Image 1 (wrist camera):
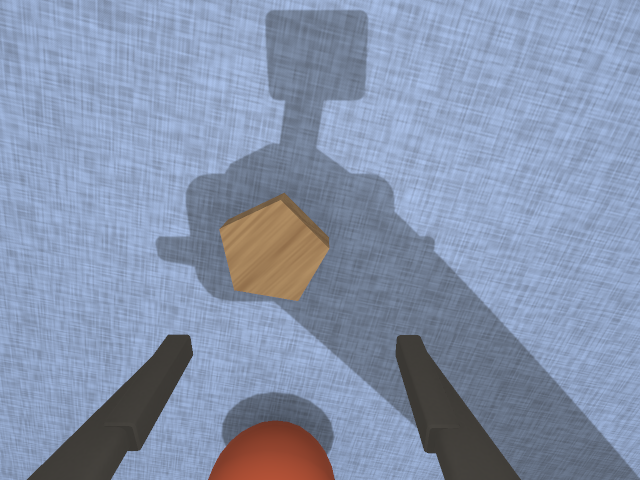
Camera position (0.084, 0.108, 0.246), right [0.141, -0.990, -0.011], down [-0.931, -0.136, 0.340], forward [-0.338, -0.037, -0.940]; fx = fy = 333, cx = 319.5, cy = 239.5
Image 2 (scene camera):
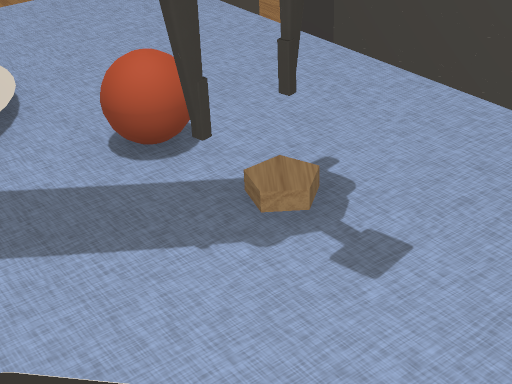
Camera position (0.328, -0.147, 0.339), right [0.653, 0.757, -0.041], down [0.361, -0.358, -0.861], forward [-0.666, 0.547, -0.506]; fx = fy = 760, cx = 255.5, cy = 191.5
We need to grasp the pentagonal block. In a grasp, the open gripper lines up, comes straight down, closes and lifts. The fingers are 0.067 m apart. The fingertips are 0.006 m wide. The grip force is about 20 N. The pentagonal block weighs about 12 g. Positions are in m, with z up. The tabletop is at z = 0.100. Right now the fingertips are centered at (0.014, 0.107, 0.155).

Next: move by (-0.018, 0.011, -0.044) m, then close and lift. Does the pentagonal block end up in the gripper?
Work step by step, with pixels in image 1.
Open fingertips: (204, 314) and (345, 314)
Their height above the table: 0.010 m
Way in: clear.
Between the pads: nothing. They close 0.007 m to the side of it.
Answer: No

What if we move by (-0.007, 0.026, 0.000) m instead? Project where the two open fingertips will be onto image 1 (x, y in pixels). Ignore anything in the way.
(114, 352) and (314, 353)

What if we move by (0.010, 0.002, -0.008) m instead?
(195, 307) and (391, 307)

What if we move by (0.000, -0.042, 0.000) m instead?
(318, 360) and (520, 361)
